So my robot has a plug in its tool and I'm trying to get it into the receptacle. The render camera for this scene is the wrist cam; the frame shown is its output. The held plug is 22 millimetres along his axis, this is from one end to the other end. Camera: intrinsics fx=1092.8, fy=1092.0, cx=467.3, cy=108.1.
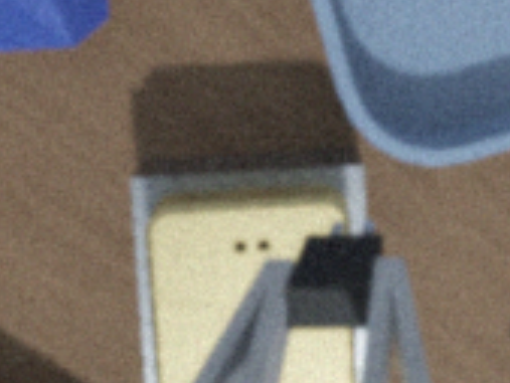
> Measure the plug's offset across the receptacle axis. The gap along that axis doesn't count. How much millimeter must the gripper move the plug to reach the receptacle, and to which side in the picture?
13.2 mm to the left
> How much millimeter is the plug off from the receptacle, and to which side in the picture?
13.2 mm to the right
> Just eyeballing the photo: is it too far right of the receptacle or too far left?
It's too far right.
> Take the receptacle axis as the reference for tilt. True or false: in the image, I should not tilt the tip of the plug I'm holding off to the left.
False
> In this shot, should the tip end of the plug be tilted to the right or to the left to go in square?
It should be tilted to the left.
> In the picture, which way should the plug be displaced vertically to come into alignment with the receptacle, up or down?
Down
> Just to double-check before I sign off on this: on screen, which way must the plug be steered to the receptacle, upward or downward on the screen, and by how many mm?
Downward, 14.3 mm
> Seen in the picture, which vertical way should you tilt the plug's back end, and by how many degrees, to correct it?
Up, 4°
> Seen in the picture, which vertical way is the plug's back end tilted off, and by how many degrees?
Down, 4°
